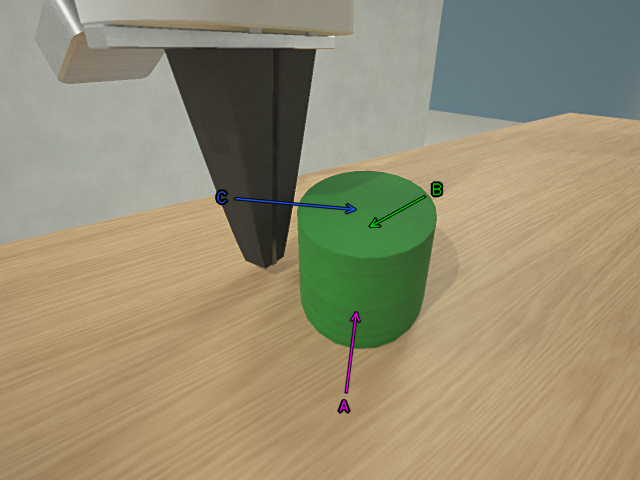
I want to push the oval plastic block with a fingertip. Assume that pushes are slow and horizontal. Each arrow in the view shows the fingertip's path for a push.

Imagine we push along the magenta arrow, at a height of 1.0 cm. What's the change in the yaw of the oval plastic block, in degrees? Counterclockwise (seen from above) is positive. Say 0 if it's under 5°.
0
